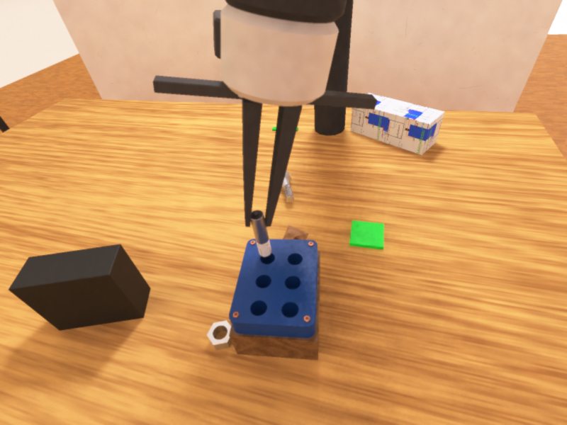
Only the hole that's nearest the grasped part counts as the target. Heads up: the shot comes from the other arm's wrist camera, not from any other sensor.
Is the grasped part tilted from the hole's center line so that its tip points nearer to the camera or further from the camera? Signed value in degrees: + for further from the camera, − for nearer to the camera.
1.6
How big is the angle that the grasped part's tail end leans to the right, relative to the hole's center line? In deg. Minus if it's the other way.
-1.5
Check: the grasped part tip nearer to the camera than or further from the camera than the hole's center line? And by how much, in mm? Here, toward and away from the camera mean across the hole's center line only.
4.3 mm further
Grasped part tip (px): (265, 251)
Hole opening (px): (267, 258)
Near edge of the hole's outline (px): (268, 263)
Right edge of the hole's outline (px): (274, 256)
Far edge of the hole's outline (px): (266, 252)
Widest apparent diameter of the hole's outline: 15 px
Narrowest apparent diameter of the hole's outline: 12 px
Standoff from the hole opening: 3.4 mm
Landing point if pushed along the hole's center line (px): (265, 254)
